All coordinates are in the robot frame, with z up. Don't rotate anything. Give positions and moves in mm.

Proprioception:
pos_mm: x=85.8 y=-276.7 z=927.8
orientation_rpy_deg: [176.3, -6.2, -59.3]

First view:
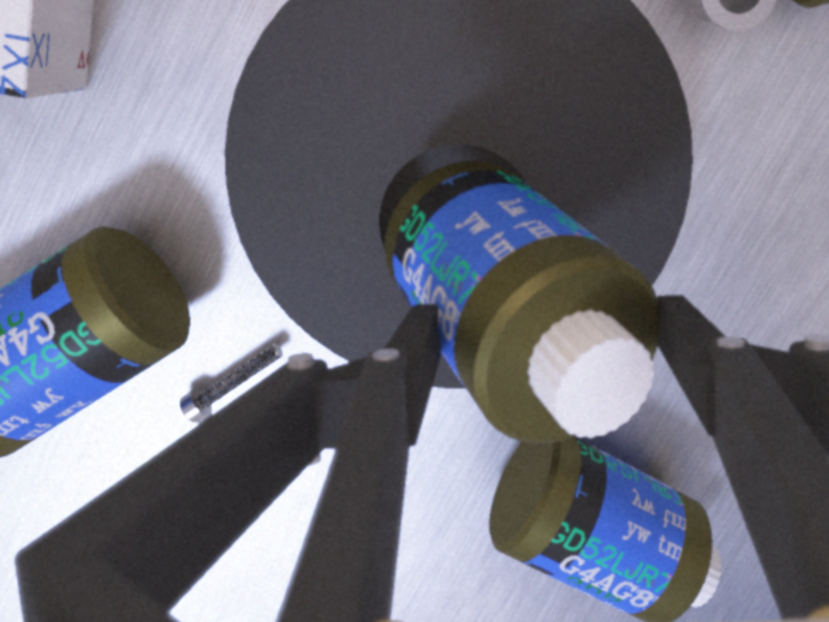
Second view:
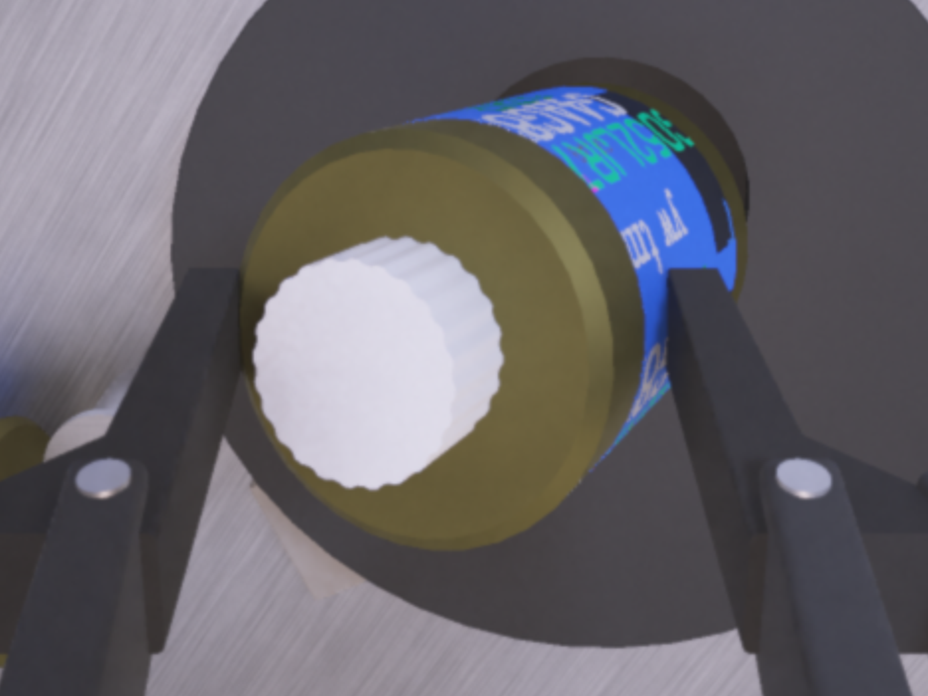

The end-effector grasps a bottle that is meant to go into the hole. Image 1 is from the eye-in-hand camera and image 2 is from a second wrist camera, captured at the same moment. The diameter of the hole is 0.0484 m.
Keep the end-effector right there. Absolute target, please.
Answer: x=85.8 y=-276.7 z=927.8
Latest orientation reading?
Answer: [176.3, -6.2, -59.3]
